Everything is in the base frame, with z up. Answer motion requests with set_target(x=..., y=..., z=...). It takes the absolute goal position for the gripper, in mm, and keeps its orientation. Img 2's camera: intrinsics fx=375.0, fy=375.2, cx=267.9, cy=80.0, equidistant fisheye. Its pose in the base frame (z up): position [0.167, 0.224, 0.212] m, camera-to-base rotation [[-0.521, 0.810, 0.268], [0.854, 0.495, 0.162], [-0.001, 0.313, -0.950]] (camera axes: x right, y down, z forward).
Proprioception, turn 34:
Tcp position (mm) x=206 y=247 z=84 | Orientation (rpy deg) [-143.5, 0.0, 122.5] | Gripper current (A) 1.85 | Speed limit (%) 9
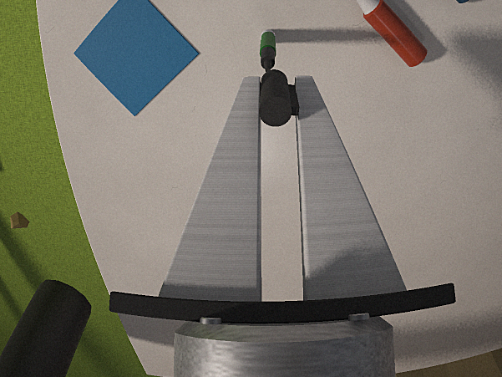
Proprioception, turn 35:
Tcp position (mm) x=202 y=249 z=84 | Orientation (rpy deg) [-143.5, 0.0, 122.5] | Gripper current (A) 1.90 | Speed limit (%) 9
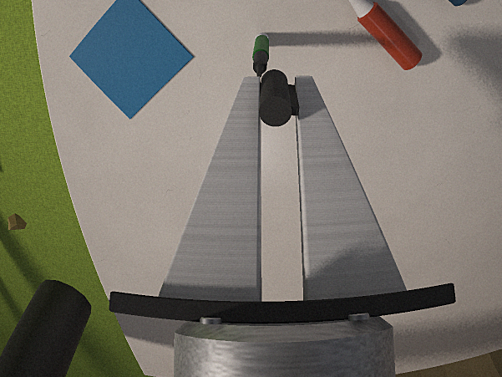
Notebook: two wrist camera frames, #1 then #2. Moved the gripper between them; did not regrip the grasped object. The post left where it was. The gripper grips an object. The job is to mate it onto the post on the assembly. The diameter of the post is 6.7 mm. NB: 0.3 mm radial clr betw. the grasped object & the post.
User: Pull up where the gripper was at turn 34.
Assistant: x=206 y=247 z=84
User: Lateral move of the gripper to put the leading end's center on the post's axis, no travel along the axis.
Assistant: set_target(x=205, y=244, z=84)
